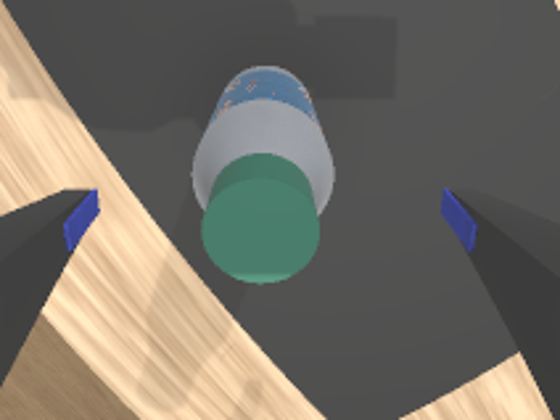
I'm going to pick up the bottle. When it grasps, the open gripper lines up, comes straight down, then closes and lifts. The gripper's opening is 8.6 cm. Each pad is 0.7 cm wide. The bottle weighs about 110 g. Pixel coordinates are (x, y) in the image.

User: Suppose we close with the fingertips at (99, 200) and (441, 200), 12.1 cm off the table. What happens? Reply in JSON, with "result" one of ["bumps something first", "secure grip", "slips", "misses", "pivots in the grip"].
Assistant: {"result": "secure grip"}
